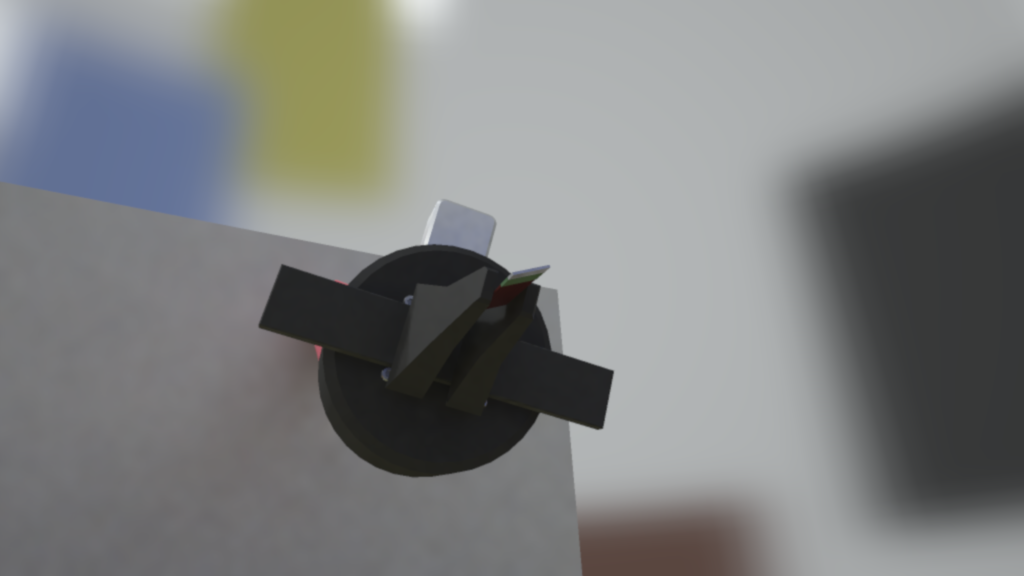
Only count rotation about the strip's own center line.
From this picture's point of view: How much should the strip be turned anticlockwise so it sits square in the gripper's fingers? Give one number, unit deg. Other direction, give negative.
-31

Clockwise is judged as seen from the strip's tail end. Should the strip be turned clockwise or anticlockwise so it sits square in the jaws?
Anticlockwise

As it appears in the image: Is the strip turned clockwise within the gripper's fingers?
No

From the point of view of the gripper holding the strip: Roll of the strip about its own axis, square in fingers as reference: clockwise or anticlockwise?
Clockwise
